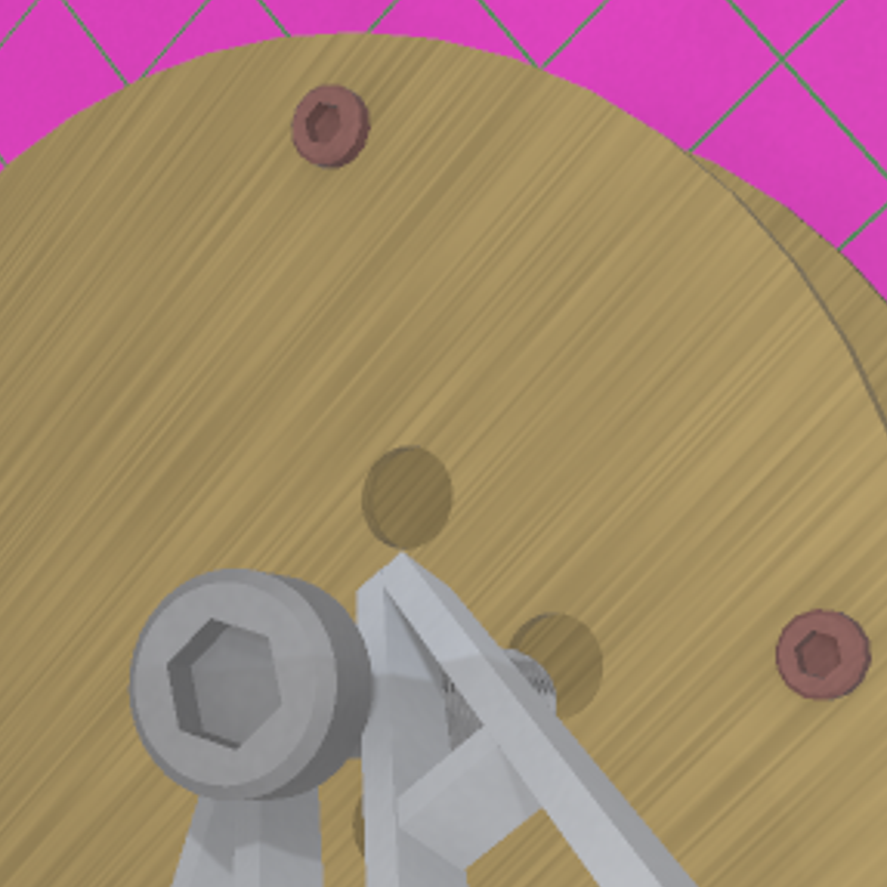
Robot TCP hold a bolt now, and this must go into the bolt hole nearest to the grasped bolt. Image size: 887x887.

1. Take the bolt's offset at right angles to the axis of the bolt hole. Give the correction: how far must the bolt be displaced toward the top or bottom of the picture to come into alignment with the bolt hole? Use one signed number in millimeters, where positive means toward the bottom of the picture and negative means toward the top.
-3 mm
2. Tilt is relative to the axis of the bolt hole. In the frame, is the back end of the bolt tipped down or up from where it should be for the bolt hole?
up
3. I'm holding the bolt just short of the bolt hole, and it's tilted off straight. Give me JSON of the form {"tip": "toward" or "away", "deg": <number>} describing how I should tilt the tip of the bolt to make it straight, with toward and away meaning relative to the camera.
{"tip": "toward", "deg": 6}
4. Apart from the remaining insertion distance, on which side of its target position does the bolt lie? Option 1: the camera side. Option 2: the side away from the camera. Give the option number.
1
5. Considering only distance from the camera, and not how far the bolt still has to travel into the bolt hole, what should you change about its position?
Move it farther from the camera
